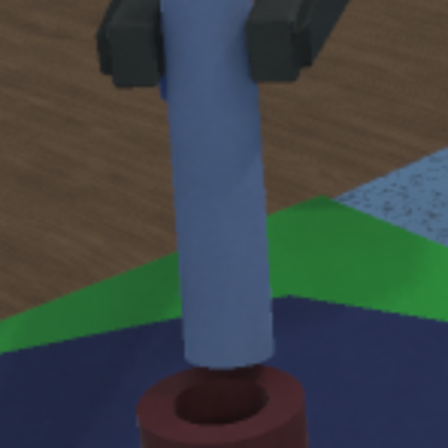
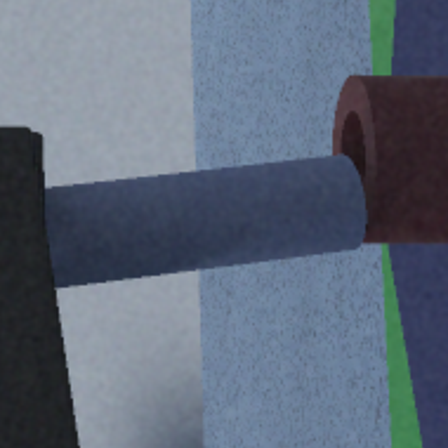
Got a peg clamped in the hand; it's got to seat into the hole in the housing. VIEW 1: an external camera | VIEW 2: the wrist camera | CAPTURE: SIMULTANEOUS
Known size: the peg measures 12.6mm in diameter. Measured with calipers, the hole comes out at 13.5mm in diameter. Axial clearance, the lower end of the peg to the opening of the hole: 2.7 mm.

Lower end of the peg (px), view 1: [229, 353]
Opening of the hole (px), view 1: [220, 401]
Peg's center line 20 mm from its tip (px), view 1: [220, 217]
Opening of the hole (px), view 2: [352, 159]
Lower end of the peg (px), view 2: [347, 202]
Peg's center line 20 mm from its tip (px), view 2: [202, 219]
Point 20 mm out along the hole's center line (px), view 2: [209, 158]
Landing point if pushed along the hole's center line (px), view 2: [367, 202]
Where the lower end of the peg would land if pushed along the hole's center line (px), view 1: [231, 370]
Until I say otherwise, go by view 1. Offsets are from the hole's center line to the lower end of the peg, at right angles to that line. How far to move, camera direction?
9.0 mm toward the camera.
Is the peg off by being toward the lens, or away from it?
Away from the lens, 9.0 mm.
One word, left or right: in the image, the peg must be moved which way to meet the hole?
left
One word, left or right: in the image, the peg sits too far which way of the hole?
right
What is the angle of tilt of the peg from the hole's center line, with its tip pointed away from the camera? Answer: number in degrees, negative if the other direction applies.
-8.7
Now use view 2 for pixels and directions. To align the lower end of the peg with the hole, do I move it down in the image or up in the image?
Up
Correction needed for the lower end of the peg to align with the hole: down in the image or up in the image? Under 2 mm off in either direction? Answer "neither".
Up
